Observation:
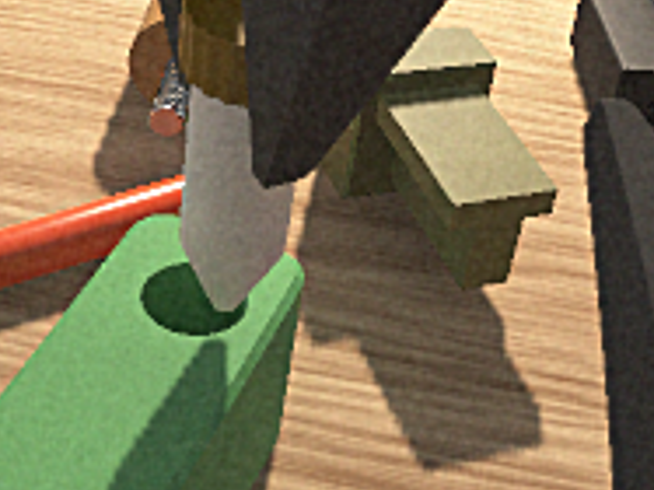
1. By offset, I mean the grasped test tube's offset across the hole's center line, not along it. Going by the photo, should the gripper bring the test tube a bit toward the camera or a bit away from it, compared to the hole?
A bit away from the camera, 4 mm.

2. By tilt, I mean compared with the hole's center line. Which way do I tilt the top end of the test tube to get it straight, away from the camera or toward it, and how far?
Away from the camera, 5 degrees

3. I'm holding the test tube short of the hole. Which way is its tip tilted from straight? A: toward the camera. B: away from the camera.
B

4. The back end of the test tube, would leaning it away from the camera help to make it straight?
Yes

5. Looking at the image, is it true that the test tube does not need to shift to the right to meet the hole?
Yes

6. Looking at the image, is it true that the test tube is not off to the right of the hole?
No

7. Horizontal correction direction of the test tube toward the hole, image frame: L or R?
L
